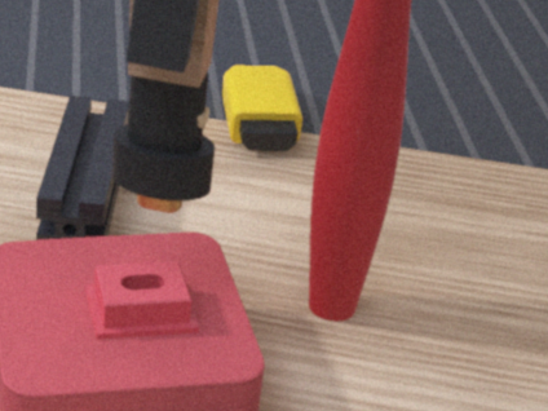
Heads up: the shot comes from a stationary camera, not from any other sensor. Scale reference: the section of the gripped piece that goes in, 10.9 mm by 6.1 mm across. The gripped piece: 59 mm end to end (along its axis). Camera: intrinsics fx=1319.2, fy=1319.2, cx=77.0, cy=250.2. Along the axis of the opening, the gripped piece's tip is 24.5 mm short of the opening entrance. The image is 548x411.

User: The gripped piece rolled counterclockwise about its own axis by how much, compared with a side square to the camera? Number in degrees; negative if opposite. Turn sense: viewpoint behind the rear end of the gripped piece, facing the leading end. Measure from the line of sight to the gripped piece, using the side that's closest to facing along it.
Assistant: -13
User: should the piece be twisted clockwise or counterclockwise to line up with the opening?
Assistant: counterclockwise
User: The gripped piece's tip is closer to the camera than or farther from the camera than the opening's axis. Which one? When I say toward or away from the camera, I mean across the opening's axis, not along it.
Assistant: Closer
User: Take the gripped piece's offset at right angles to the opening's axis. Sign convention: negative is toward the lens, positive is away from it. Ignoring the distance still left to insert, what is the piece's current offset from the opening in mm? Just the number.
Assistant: -1.9
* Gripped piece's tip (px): (159, 204)
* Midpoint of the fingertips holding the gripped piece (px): (169, 33)
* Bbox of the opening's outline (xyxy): [120, 274, 165, 290]
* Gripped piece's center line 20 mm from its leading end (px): (165, 131)
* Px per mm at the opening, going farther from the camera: 2.4
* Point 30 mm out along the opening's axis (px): (149, 179)
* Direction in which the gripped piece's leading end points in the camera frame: [-0.03, 0.81, 0.59]
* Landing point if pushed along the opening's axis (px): (153, 287)
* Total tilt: 1°
